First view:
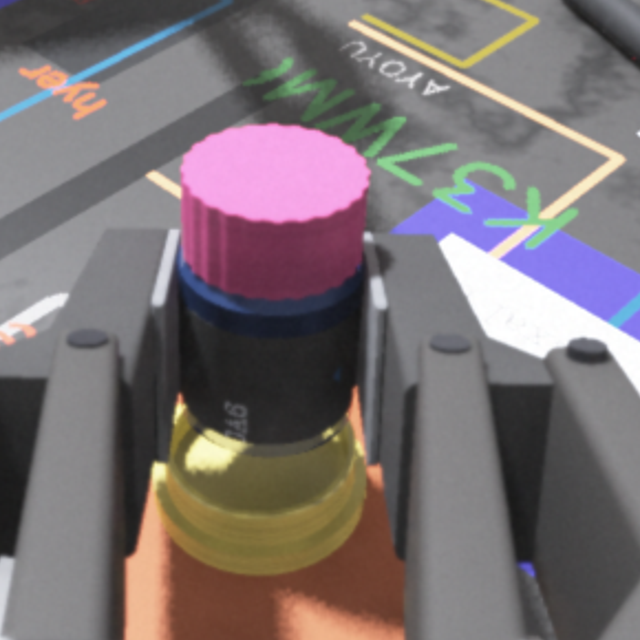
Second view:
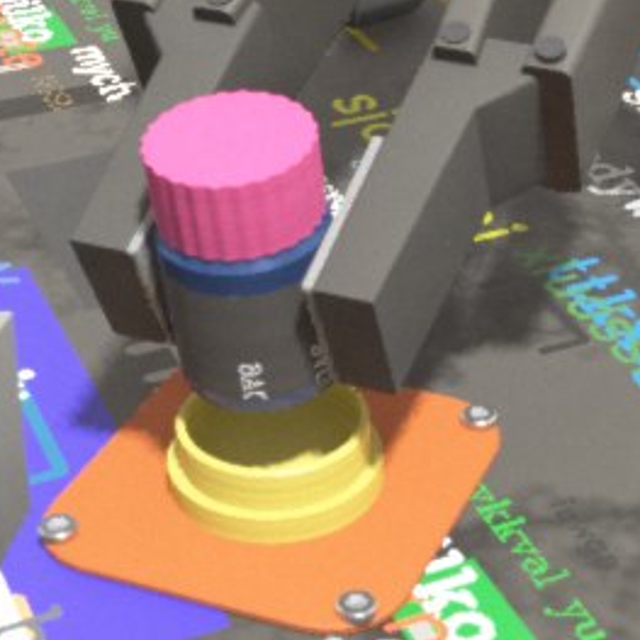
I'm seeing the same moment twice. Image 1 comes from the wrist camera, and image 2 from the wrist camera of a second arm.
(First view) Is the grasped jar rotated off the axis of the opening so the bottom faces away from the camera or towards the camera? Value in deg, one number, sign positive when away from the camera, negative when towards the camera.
-7
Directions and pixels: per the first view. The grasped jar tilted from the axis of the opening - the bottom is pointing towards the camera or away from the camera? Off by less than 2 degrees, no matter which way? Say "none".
towards
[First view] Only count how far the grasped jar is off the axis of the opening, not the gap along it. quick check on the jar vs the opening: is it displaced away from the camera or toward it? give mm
toward the camera, 1.0 mm
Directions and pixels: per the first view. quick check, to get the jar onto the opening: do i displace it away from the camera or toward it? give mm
away from the camera, 1.0 mm
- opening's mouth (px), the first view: [260, 440]
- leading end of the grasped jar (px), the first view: [266, 407]
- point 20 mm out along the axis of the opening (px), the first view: [260, 350]
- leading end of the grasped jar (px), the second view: [267, 366]
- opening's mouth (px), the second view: [273, 416]
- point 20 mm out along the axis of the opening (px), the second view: [265, 308]
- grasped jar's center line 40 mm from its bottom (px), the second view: [230, 145]
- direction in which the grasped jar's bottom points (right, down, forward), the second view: [0.05, 0.71, 0.70]
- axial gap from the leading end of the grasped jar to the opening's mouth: 8.6 mm
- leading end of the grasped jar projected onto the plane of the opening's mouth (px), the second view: [270, 411]
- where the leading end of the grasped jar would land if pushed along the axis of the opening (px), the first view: [266, 444]
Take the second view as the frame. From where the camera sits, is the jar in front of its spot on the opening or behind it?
behind
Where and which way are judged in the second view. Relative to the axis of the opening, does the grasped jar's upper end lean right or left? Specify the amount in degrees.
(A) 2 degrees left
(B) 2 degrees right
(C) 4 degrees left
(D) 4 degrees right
C
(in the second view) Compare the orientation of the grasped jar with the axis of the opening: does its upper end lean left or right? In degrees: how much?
left, 4 degrees
